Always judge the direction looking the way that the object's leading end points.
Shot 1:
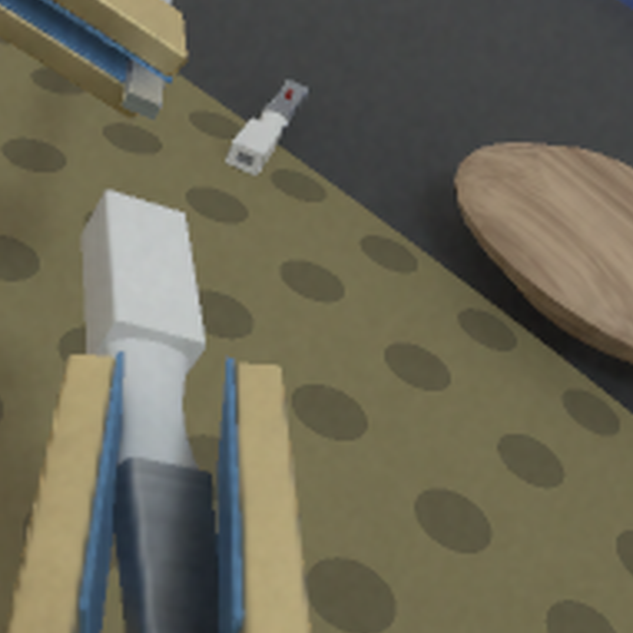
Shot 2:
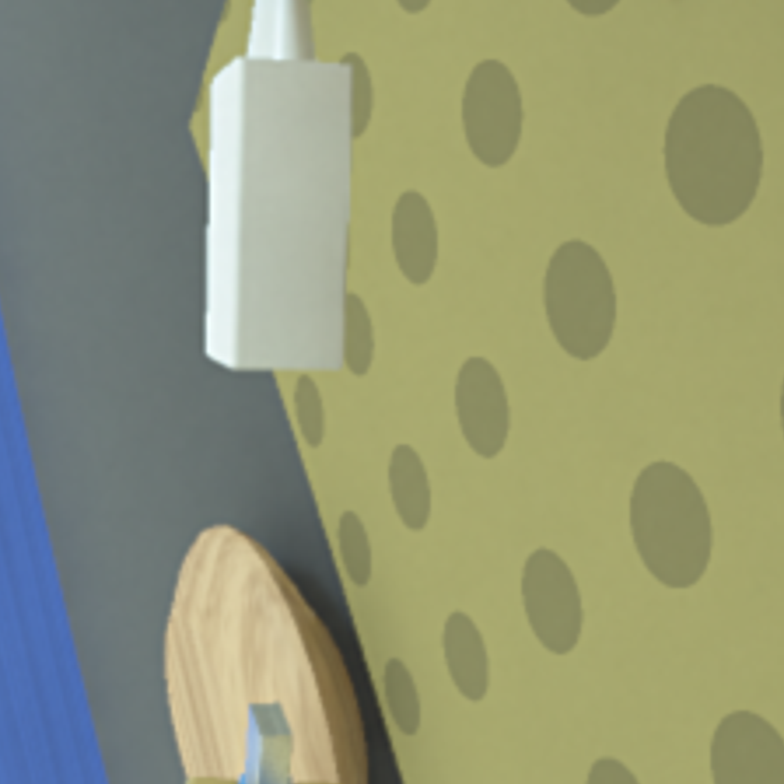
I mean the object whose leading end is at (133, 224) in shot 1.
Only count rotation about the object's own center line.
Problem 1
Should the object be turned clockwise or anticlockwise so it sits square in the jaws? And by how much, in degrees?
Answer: anticlockwise, 24°
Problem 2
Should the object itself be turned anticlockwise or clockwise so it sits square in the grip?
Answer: anticlockwise
